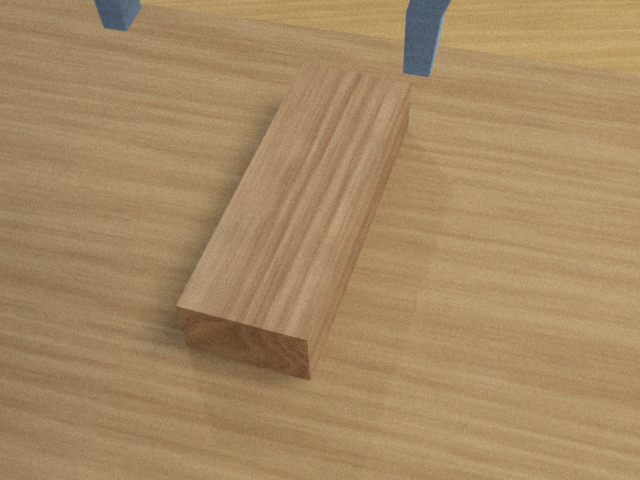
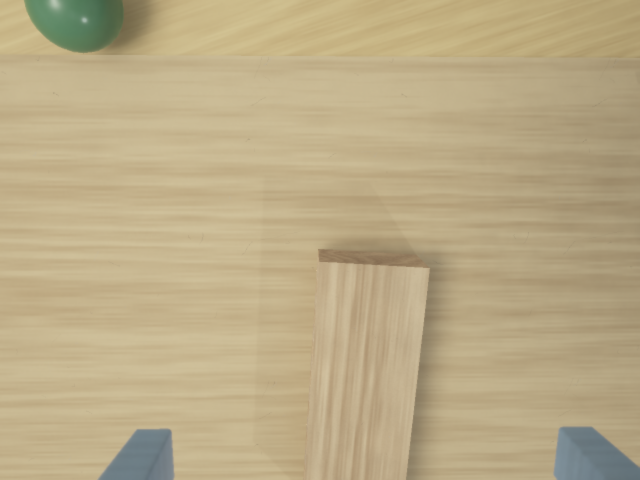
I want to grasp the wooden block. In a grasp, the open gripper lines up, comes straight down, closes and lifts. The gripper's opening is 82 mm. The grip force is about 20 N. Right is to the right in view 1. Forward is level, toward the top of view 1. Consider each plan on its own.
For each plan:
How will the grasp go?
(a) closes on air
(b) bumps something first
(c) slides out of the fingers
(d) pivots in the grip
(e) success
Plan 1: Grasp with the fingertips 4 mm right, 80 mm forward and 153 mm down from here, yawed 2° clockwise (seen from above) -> e
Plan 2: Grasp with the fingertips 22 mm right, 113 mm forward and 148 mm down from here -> e
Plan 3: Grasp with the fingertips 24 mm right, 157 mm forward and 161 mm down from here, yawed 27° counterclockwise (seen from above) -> c
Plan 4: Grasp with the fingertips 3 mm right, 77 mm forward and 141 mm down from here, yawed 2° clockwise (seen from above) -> a
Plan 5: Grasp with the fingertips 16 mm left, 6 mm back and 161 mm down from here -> c
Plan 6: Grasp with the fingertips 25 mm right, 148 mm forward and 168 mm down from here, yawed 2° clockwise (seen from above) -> e
